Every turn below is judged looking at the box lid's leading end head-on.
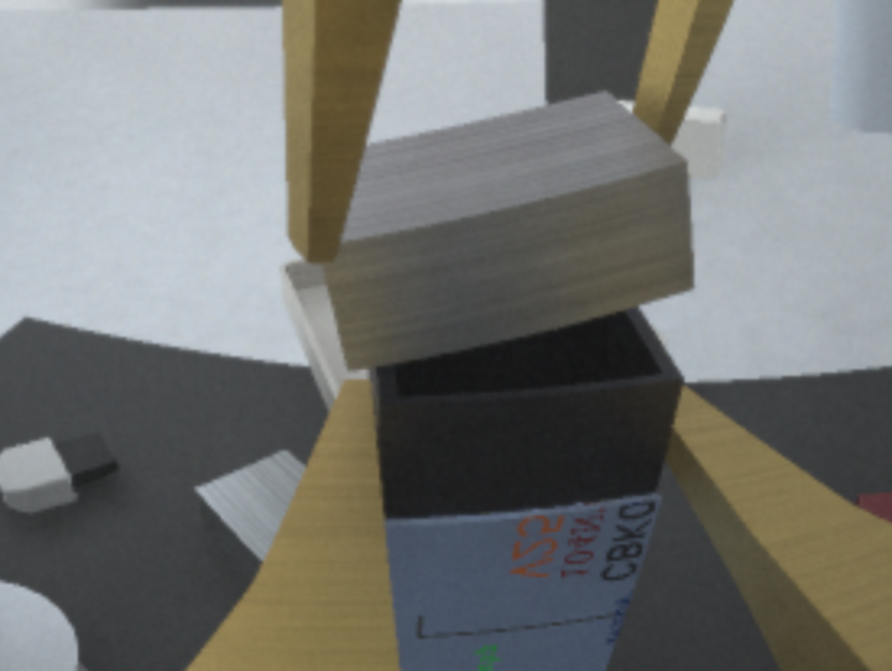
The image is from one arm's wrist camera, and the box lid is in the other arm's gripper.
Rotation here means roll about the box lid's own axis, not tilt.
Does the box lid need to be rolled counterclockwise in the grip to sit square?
no
